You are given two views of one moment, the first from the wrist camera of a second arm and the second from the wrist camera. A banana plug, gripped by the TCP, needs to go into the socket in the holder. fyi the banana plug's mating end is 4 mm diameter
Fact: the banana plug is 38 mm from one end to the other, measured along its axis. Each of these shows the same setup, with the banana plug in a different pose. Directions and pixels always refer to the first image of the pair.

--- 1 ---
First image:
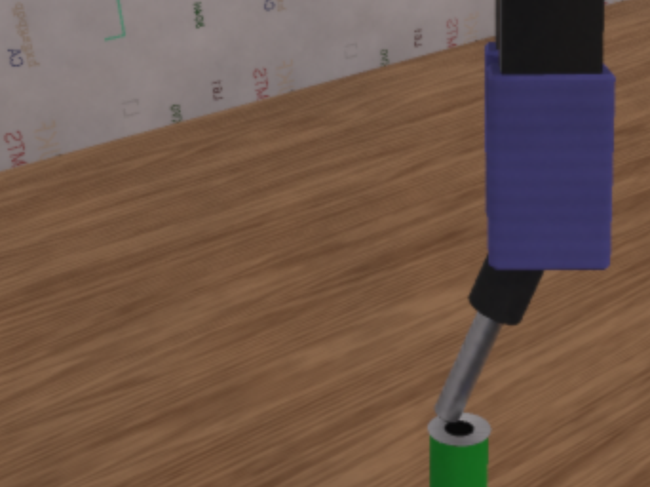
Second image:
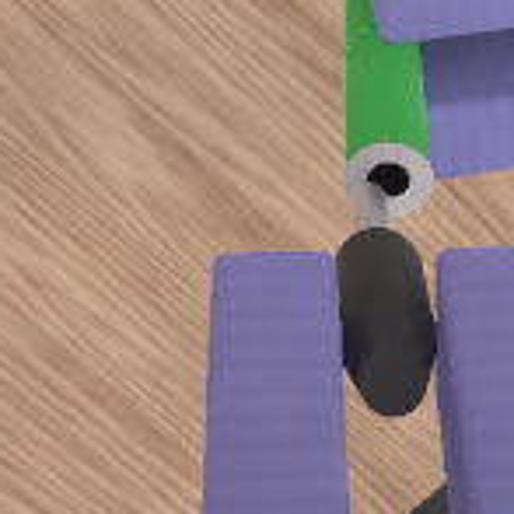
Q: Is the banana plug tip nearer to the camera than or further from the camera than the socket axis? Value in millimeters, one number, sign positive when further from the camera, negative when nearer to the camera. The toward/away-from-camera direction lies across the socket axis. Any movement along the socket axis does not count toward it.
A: 2.1
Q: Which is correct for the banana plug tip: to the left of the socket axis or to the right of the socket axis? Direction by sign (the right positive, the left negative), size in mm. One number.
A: -2.0
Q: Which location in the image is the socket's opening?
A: (459, 428)

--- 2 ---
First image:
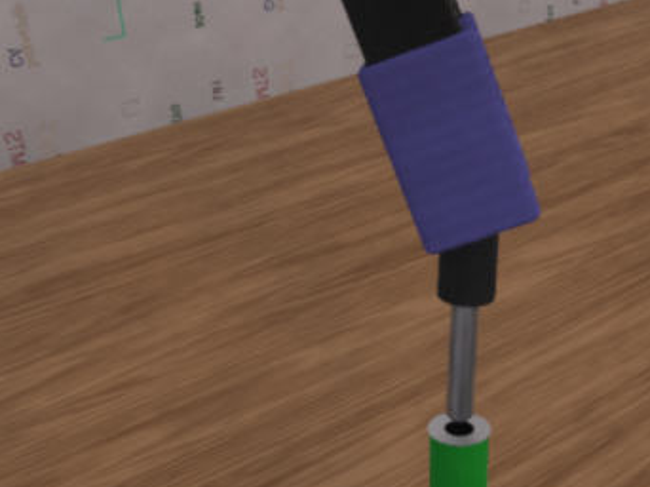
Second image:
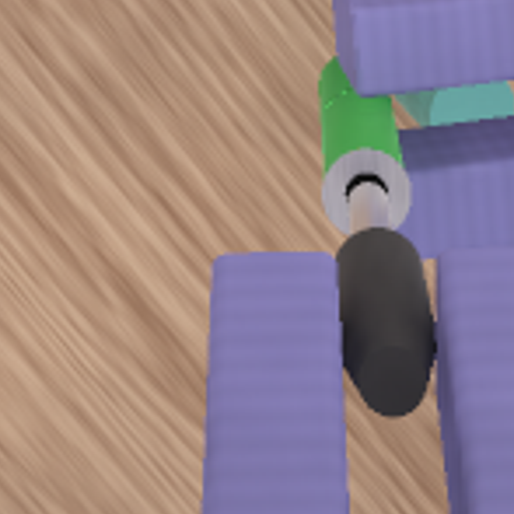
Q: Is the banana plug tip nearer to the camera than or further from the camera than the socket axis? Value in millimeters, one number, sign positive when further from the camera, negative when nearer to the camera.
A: 0.0
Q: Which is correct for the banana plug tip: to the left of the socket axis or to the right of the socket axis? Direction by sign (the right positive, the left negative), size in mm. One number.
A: 0.0
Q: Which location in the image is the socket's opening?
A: (459, 428)
